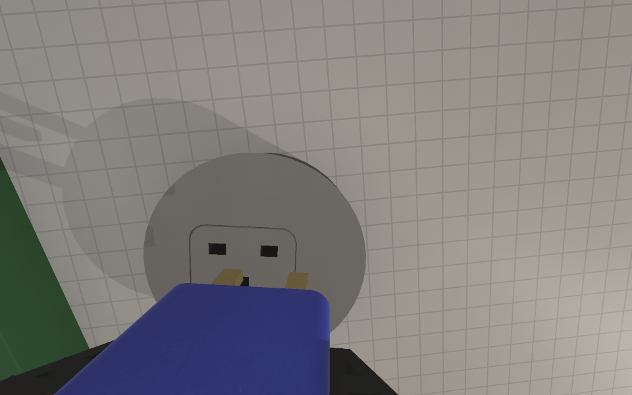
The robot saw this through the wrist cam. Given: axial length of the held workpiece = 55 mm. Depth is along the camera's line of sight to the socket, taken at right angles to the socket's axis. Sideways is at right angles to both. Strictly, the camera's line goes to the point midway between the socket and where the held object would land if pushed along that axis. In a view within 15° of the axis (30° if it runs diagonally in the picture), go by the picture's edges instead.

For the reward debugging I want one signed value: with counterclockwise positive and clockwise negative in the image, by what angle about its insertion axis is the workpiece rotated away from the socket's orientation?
2°
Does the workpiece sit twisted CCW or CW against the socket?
It sits twisted 2° CCW.
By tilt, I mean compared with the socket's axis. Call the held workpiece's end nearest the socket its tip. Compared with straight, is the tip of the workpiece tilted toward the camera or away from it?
The tip is tilted 3° toward the camera.
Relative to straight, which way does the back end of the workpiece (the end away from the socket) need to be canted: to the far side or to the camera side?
Camera side
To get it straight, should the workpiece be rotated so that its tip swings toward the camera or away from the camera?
Away from the camera
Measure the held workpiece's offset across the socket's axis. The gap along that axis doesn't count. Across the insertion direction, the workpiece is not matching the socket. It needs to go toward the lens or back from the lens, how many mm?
Back from the lens, 7 mm.
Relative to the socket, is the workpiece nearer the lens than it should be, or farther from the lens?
Nearer
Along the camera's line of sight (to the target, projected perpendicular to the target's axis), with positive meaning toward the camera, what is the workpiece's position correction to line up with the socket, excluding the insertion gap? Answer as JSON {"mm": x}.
{"mm": -7}
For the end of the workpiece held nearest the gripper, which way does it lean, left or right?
left
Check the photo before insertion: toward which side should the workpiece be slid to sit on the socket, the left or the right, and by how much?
The left, 13 mm
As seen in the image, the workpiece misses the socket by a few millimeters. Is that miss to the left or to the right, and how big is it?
To the right, 13 mm
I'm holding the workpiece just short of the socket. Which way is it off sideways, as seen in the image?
Right.
